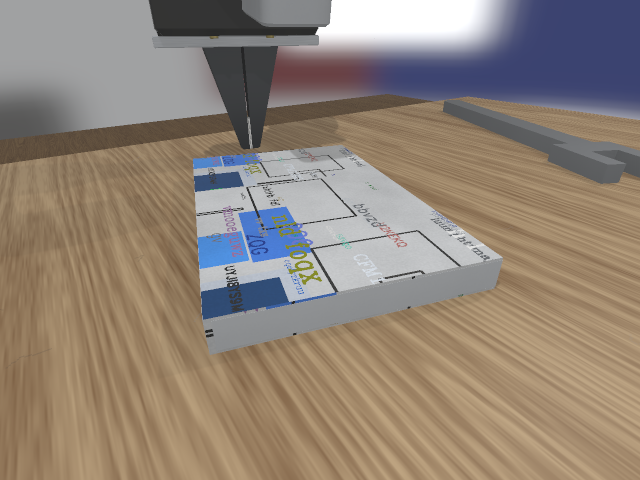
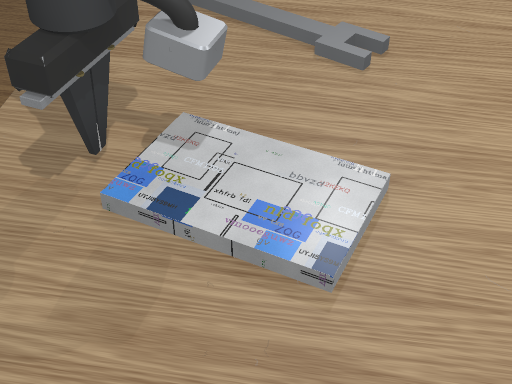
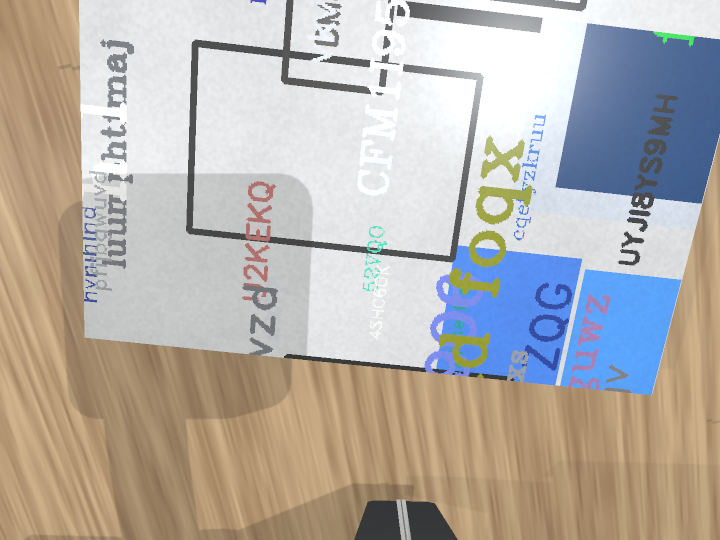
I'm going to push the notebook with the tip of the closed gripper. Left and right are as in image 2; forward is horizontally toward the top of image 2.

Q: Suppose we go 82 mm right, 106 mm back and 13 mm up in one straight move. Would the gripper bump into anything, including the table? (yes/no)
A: yes
